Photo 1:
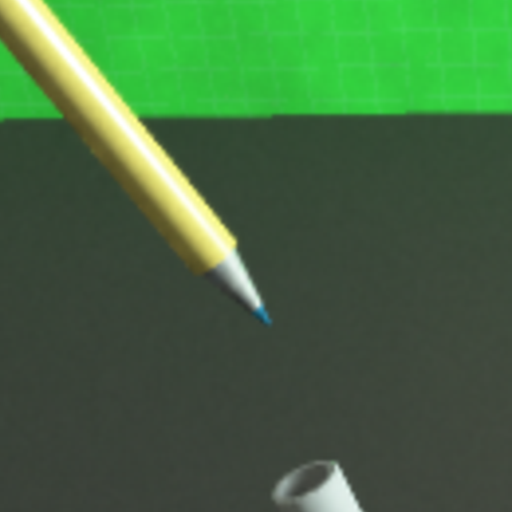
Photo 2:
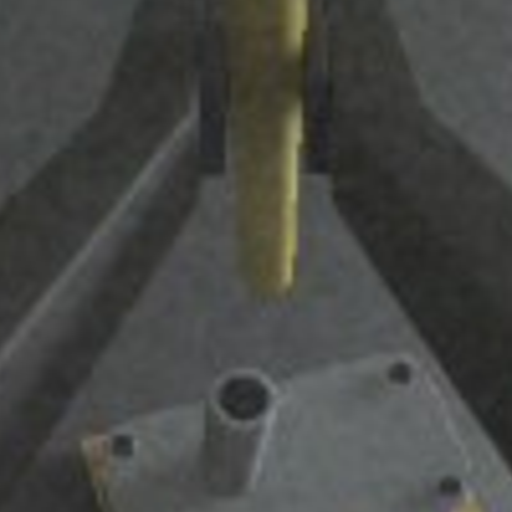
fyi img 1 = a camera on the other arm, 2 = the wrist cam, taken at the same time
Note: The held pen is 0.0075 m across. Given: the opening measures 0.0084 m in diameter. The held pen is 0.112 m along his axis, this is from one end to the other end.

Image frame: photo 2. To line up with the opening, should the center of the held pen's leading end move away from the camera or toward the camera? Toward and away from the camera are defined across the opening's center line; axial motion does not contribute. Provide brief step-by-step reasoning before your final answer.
Photo 2: leading end at [265, 298], opening at [243, 398]
Photo 1: leading end at [268, 323], opening at [303, 481]
Let g be the gap along the axis, d the offset away from photo 2's camera, and s the offset to the right in photo 2
s ≈ 0.0 mm
In photo 2 it looks 15.6 mm out along the axis: 0.4 g + 0.92 d = 15.6
In photo 1 it looks 22.6 mm out along the axis: 0.91 g + 0.17 d - 0.37 s = 22.6
Solving: g = 23.6 mm, d = 6.7 mm
Final answer: toward
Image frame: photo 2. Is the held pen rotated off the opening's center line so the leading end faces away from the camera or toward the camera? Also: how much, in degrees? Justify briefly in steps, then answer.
Leading end at [265, 298]
50 mm back along its center line: [264, 170]
If it were straight, that would be at [306, 109]
The difference has a component of 63.7 px toward the camera
At about 6.87 px/mm, that's 63.7 / 6.87 = 9.3 mm
Its rear end leans asin(9.3 / 50) = 11° that way, so its leading end points away from the camera
Final answer: away, 11°
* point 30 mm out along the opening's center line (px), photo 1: [212, 310]
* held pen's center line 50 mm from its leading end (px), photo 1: [39, 43]
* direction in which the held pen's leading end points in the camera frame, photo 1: [0.55, 0.72, 0.42]
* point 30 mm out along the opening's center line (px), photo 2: [261, 318]
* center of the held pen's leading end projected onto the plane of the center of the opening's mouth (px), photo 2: [251, 362]
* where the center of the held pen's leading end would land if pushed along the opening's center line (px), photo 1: [336, 455]
